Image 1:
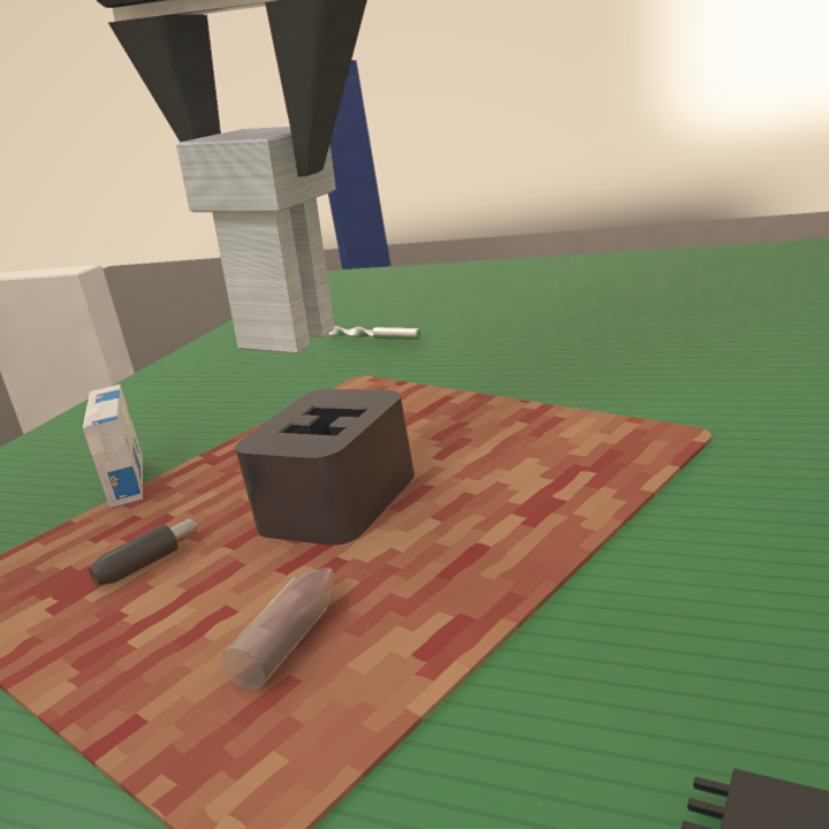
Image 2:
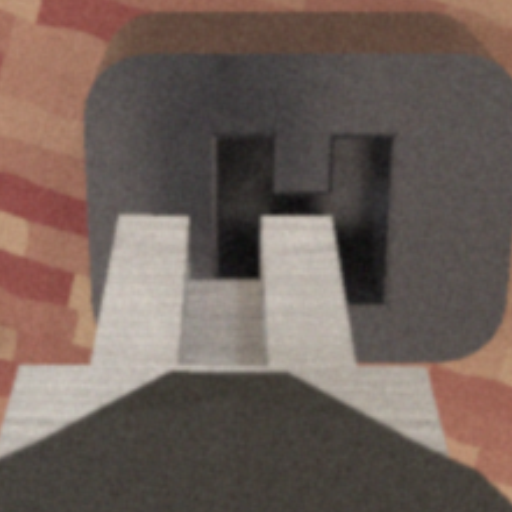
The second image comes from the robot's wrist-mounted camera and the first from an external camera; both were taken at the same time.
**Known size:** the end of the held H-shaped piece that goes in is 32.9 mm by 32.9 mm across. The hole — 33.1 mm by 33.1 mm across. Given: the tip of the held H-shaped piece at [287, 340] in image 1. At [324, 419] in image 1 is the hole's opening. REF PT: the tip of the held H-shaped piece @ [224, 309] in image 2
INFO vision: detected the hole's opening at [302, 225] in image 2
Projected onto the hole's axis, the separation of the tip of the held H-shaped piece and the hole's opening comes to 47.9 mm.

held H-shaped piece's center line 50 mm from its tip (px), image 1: [270, 234]
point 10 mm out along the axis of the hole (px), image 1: [320, 401]
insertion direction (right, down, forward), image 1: [0.15, 0.91, 0.38]
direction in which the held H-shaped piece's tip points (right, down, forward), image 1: [0.09, 0.90, 0.42]
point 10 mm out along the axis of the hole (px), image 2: [305, 241]
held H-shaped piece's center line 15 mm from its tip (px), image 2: [224, 350]
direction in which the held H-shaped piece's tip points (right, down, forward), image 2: [0.01, -0.51, 0.86]
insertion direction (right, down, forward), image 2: [0.01, -0.44, 0.90]
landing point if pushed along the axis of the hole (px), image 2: [225, 222]
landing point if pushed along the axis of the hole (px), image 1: [307, 432]
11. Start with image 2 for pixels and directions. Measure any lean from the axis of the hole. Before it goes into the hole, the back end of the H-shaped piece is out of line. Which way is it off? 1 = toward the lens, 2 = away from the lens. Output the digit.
2
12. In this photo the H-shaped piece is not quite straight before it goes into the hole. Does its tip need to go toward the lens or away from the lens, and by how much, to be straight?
Away from the lens, 4°
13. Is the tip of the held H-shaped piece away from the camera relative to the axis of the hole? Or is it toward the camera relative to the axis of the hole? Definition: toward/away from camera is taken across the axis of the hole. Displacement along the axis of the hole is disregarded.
toward
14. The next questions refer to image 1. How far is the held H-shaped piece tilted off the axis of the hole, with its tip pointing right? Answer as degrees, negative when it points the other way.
-3
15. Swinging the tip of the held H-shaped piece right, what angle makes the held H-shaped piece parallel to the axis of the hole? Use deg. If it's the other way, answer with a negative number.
3
